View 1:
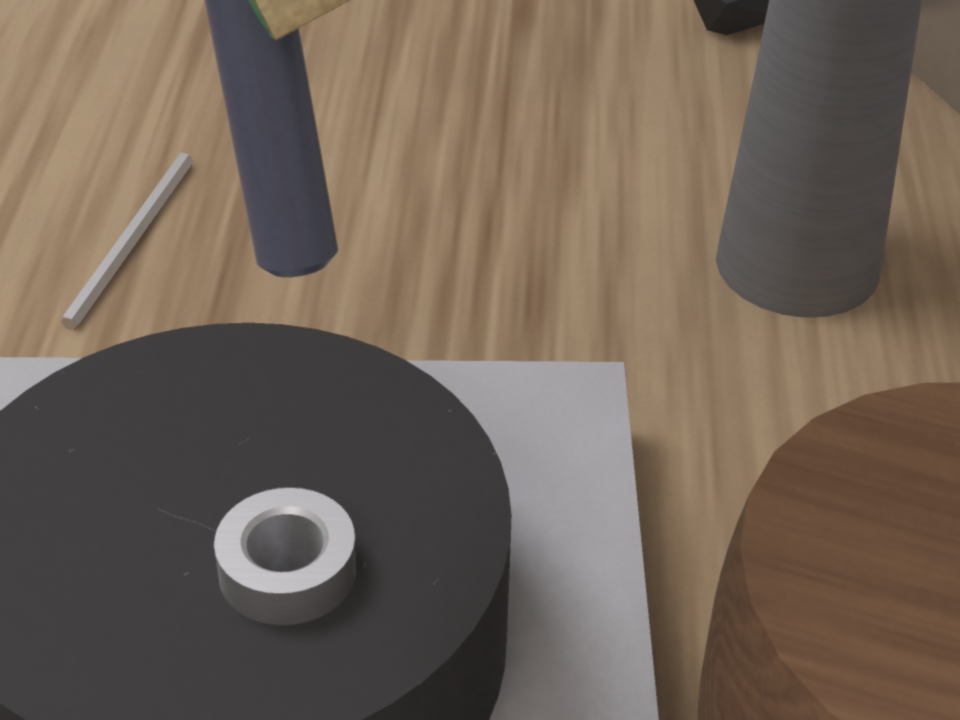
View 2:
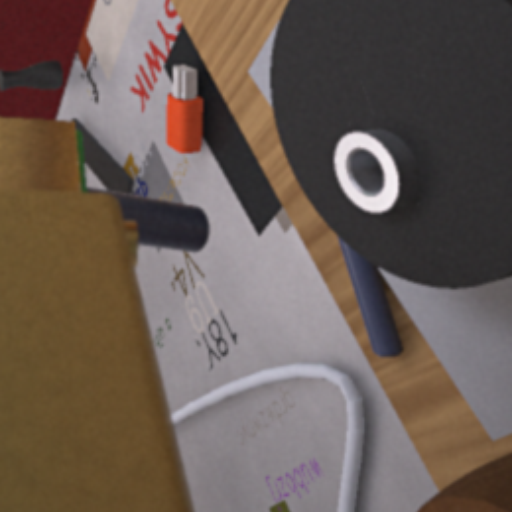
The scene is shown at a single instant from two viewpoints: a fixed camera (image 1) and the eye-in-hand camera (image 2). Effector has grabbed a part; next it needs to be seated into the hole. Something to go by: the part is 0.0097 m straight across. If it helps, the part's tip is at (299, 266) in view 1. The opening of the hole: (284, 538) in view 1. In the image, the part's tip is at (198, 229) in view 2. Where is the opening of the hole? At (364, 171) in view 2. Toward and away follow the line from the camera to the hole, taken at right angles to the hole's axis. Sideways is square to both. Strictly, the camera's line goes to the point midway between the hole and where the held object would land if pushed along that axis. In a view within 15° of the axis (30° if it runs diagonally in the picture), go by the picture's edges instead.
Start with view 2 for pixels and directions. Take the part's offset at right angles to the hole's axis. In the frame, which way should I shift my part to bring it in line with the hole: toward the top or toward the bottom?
top
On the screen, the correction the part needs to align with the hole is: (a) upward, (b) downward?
(a) upward
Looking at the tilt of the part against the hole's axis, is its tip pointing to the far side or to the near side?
far side
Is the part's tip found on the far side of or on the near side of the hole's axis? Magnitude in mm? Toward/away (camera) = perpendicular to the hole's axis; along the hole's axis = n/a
0.6 mm to the near side
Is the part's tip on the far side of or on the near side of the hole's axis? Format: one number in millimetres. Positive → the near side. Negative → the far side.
0.6
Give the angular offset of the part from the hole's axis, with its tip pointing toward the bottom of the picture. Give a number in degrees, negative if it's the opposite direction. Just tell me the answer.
15
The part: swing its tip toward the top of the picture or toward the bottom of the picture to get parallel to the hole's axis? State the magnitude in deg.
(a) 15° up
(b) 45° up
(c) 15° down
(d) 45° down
a
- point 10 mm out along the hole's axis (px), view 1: (279, 489)
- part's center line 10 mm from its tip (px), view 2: (162, 223)
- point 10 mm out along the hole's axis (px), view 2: (332, 178)
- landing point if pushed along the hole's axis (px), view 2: (374, 193)
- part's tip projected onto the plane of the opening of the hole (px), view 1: (320, 547)
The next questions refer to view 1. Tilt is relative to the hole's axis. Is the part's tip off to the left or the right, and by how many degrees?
The right, 6°
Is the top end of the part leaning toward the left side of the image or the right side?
Left side
